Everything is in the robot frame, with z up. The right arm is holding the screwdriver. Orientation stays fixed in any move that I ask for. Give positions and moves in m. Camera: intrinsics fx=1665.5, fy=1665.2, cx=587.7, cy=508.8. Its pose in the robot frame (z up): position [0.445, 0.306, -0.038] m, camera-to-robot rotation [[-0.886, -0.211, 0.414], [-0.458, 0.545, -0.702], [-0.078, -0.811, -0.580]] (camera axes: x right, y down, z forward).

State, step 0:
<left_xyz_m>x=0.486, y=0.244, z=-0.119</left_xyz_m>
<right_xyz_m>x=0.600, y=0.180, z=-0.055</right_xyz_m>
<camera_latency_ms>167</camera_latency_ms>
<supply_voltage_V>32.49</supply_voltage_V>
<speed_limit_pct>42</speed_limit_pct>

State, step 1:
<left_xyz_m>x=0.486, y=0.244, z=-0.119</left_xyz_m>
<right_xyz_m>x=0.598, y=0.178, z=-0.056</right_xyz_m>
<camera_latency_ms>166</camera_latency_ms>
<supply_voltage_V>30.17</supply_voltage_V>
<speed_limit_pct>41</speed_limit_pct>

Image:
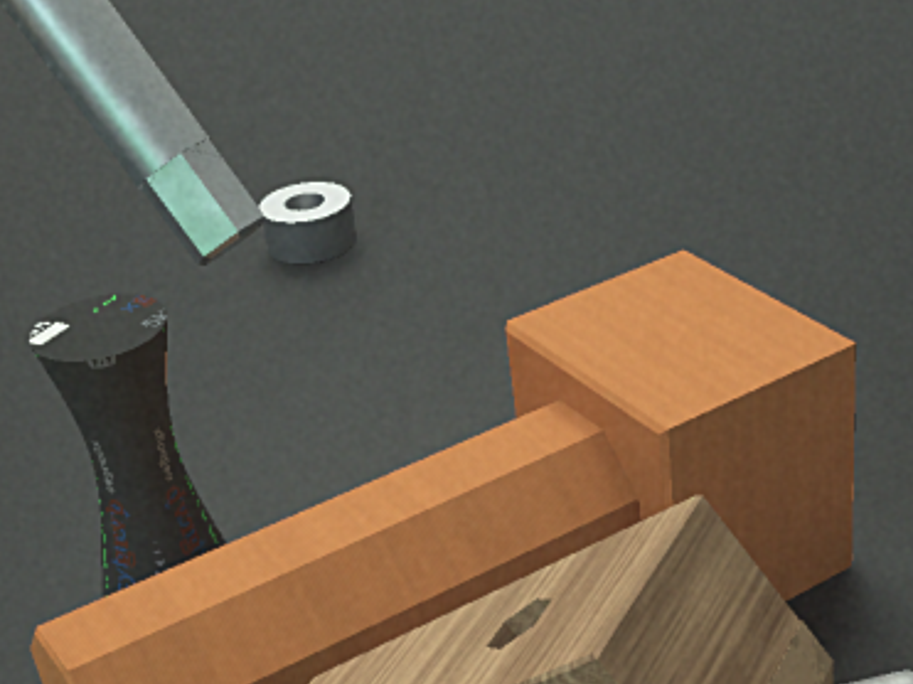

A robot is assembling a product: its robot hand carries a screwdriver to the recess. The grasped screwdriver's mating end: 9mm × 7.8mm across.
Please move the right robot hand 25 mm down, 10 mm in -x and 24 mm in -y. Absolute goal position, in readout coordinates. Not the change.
x=0.588, y=0.154, z=-0.081
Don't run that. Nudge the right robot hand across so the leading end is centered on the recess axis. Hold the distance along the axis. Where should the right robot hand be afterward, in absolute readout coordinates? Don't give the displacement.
x=0.598, y=0.181, z=-0.056
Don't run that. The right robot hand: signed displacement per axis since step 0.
x=-0.002, y=-0.002, z=-0.001
